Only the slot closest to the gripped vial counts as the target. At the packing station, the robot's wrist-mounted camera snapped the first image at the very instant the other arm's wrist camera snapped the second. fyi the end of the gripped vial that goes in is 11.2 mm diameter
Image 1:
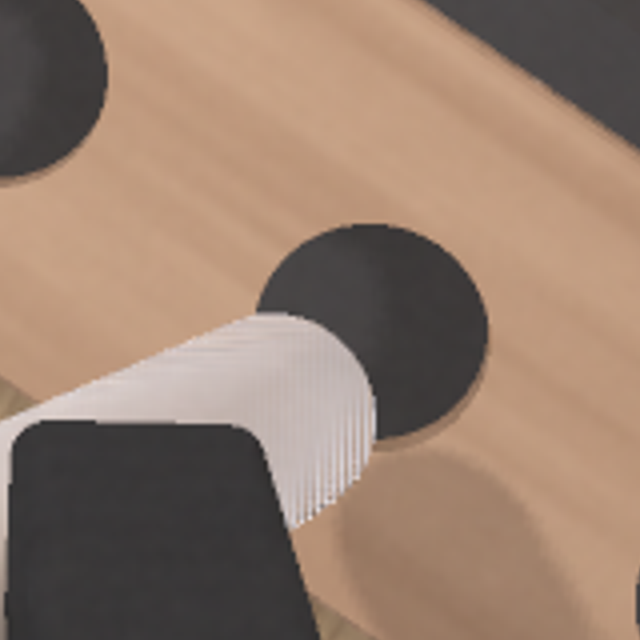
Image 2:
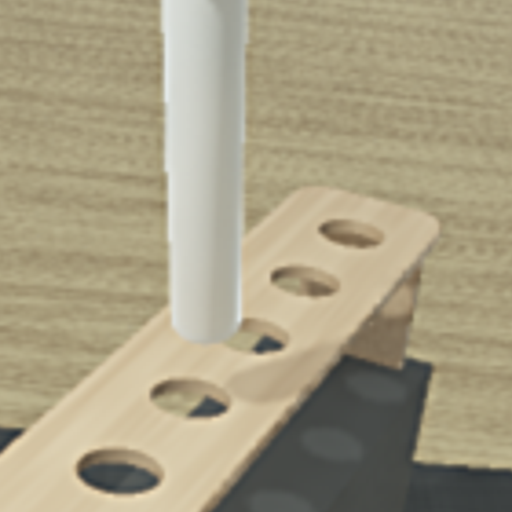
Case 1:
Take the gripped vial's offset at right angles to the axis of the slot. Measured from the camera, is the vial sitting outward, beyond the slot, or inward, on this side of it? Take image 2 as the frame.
Inward

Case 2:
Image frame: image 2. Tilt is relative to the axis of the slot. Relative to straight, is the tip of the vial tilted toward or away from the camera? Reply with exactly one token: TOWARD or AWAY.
AWAY

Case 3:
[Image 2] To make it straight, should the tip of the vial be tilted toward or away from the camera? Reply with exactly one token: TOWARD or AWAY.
TOWARD

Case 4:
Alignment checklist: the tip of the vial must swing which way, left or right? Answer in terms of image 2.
left

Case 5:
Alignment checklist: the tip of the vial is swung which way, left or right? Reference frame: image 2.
right

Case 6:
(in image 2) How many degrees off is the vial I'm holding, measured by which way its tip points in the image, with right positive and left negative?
5°

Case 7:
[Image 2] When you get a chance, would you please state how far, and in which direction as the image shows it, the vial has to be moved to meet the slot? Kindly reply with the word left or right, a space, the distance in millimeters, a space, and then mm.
left 1.2 mm

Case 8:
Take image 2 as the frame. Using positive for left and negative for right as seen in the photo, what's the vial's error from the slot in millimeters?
-1.2 mm

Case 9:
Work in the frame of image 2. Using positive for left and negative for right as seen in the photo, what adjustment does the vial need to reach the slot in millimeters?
+1.2 mm
